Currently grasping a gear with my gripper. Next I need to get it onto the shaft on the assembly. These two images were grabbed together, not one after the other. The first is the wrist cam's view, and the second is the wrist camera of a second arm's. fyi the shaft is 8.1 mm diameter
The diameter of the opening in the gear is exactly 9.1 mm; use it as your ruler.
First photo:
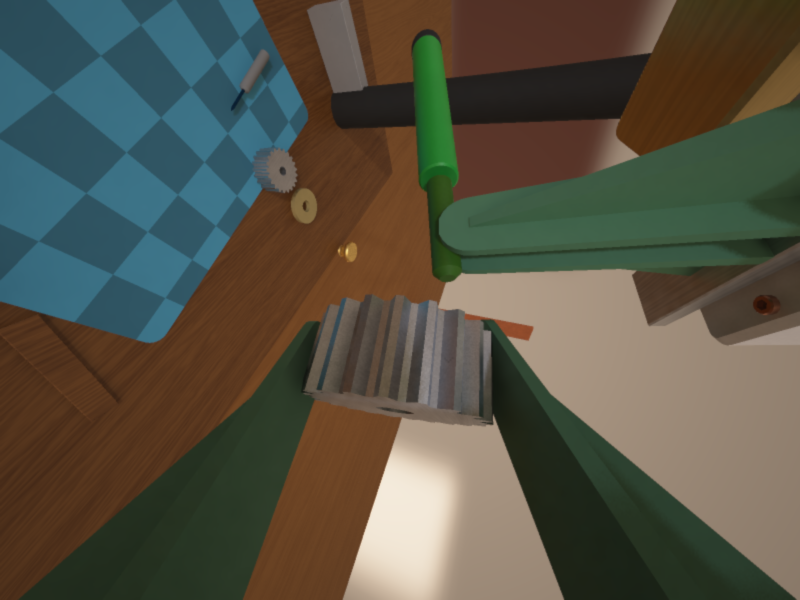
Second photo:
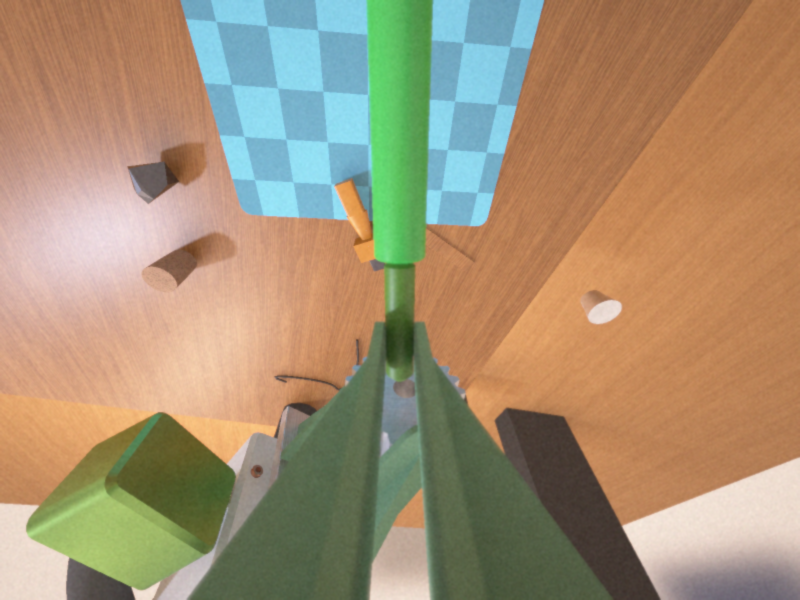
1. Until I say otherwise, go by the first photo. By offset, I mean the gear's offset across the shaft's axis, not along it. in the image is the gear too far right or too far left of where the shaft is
too far left
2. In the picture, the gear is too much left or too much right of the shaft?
Too much left
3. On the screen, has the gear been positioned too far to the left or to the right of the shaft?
It has been positioned too far to the left.
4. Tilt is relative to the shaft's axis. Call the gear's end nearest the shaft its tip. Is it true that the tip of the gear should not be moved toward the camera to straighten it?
No
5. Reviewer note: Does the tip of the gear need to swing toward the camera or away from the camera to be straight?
The tip needs to swing 5° toward the camera.
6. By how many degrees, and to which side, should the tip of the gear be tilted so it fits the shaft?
9° to the left
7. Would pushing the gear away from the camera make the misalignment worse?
Yes
